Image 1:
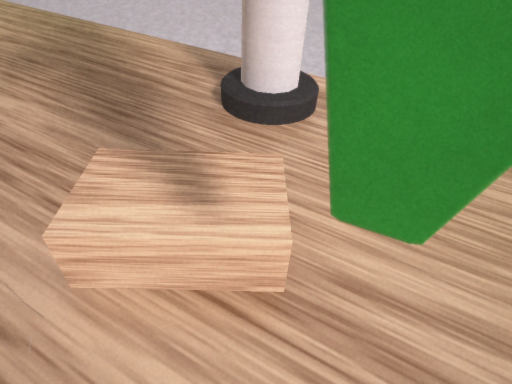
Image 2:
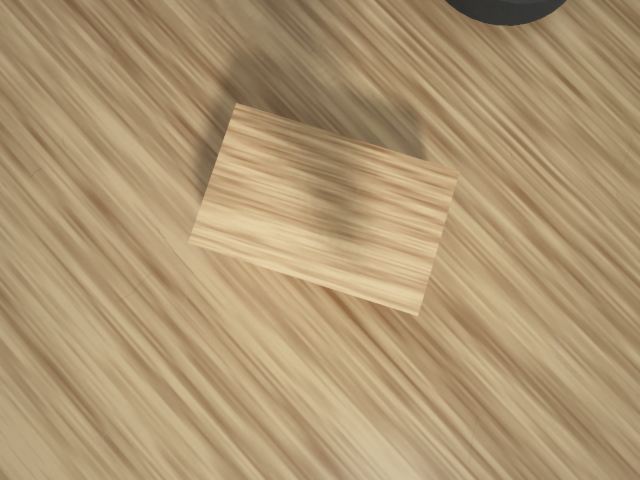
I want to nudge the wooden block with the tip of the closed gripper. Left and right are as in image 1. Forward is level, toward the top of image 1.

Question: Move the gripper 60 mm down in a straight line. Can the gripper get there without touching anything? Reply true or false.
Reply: true
